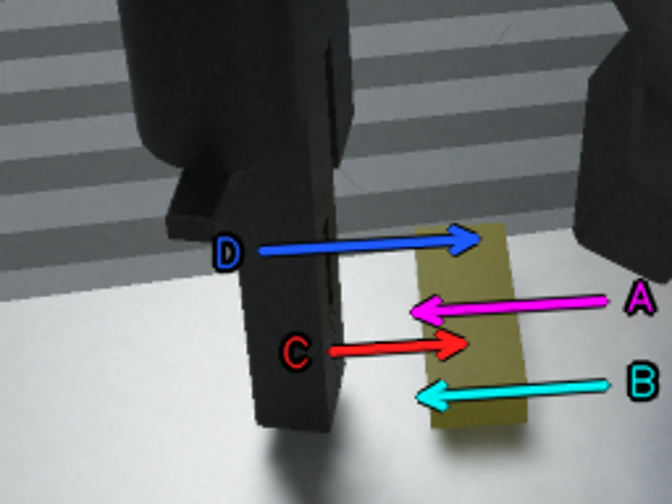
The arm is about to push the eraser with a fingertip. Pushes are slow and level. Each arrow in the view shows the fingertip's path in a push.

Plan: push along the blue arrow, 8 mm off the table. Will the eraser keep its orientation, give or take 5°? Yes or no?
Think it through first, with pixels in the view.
The push goes from [262, 251] to [474, 239].
In the view, it goes mostly right.
The center of mass is at [469, 322]. Projected to the push's height, it's at [469, 317].
The push's line passes above the center of mass.
Pushing right, above the center of mass, turns it clockwise.
Answer: No
